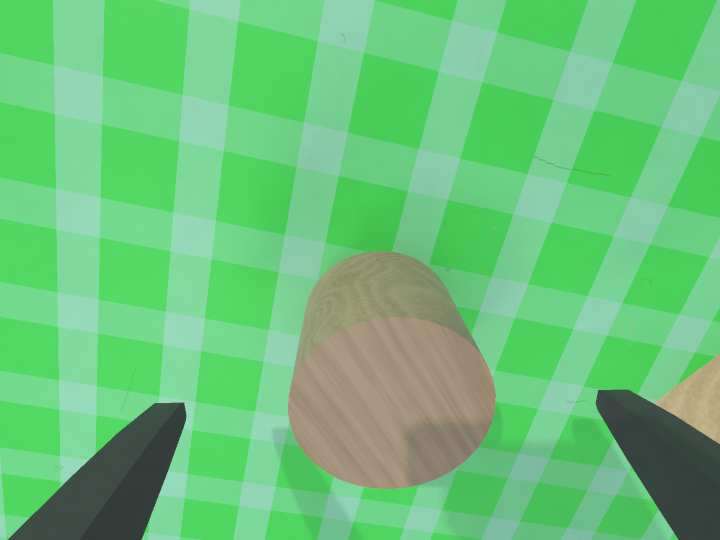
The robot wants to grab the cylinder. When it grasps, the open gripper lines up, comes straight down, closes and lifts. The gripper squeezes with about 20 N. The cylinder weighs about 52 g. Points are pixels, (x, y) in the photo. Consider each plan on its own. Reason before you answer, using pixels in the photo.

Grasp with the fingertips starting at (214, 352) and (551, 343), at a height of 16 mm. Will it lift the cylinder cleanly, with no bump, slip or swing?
Way in: clear.
The fingers overlap it by 29 mm from their tips.
Width at the pads: 48 mm
Once gripped, the pads press on it head-on.
Weight: about 52 g
Center of mass: (384, 358), 2 mm horizontally from the middle of where it's gripped
The pads can hold that.
Answer: Yes

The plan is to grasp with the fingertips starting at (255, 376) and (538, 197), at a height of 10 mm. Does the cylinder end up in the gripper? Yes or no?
Way in: clear.
The fingers overlap it by 35 mm from their tips.
Width at the pads: 48 mm
Once gripped, the pads press on it about 10° from head-on.
Weight: about 52 g
Center of mass: (384, 358), 11 mm horizontally from the middle of where it's gripped
The pads can hold that.
Answer: Yes

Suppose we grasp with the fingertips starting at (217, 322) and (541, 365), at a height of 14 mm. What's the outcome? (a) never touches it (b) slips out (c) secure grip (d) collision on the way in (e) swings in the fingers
Way in: clear.
The fingers overlap it by 32 mm from their tips.
Width at the pads: 49 mm
Once gripped, the pads press on it head-on.
Weight: about 52 g
Center of mass: (384, 358), 1 mm horizontally from the middle of where it's gripped
The pads can hold that.
Answer: c

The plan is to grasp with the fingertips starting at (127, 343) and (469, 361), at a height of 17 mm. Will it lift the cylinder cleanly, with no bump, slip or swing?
Way in: clear.
The fingers overlap it by 28 mm from their tips.
Width at the pads: 48 mm
Once gripped, the pads press on it head-on.
Weight: about 52 g
Center of mass: (384, 358), 3 mm horizontally from the middle of where it's gripped
The pads can hold that.
Answer: Yes.

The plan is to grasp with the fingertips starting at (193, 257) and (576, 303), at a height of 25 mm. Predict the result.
Way in: clear.
The fingers overlap it by 20 mm from their tips.
They meet a corner or a slope.
That's too steep for friction to hold.
Answer: It slips out as the fingers close.
